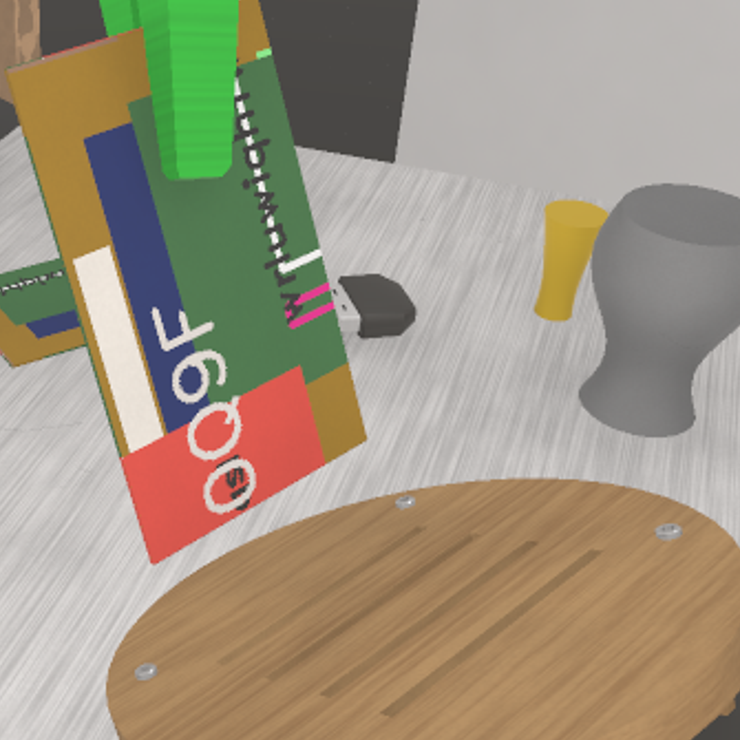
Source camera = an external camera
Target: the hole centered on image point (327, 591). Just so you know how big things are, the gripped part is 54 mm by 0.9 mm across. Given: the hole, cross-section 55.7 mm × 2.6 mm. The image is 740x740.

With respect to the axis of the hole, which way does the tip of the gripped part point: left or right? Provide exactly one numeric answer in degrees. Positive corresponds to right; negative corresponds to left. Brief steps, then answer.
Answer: Tip at (265, 499)
50 mm back along its center line: (194, 235)
If it were straight, that would be at (184, 236)
The difference has a component of 9.8 px right
At about 5.83 px/mm, that's 9.8 / 5.83 = 1.7 mm
Its rear end leans asin(1.7 / 50) = 2° that way, so its tip points left
Answer: -2
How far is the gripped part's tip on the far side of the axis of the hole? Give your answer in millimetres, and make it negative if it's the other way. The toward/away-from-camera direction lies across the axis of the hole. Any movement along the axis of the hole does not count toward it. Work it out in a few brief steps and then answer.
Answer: Tip at (265, 499), hole at (327, 591)
Gap along the axis ≈ 21.7 mm
Pushed straight in, it lands at (299, 606)
Its miss has a component of 7.6 px to the near side
Scale that way ≈ 2.32 px/mm
Offset = 7.6 / 2.32 = 3.3 mm
Answer: -3.3
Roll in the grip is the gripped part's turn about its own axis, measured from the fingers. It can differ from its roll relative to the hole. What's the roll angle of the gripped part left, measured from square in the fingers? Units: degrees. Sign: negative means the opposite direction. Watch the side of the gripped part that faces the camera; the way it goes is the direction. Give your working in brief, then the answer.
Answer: Across its tip, its midline runs from (158, 561) to (361, 443)
Square in the fingers, that would run from (159, 561) to (361, 443)
So it's rolled about 0°
Answer: 0
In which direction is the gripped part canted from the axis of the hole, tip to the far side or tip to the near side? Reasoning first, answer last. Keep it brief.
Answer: If it were straight, the gripped part would be seen about 70° from end-on
It's seen about 68° from end-on
Its rear end leans 70 - 68 = 2° to the near side, so its tip points to the far side
Answer: Far side
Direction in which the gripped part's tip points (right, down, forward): [0.28, 0.93, 0.22]
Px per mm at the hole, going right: 5.4
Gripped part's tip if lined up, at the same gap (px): (295, 484)
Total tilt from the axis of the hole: 3 deg
